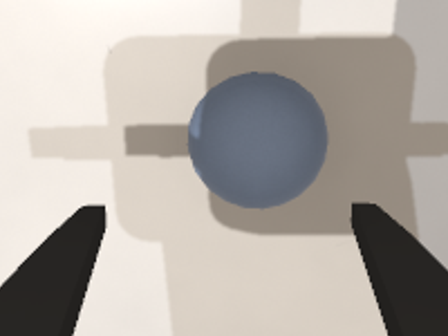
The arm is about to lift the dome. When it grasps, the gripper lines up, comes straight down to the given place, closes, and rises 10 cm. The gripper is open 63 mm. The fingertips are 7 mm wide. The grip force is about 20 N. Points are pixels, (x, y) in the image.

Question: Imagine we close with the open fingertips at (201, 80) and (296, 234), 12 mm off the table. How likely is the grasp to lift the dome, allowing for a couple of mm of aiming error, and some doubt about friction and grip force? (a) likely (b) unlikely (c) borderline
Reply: c
